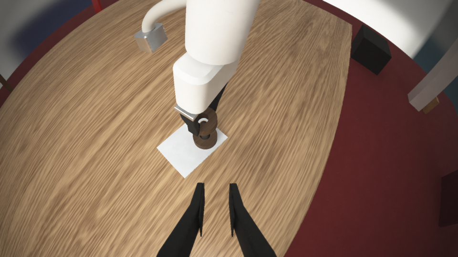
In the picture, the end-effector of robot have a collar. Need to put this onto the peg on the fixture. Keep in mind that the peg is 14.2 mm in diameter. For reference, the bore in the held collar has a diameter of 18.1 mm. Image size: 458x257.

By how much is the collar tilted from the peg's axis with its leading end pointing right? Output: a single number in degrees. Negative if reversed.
2.2
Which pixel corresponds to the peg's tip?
(203, 123)
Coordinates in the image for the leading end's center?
(203, 123)
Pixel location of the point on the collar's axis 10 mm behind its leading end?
(202, 119)
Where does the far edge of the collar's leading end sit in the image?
(202, 111)
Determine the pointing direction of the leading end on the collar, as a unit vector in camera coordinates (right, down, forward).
[-0.03, 0.46, 0.89]
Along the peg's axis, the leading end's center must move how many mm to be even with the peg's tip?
Unclear from this far: probably 0 to 13 mm. A closer look would help.
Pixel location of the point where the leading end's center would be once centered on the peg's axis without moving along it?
(203, 123)
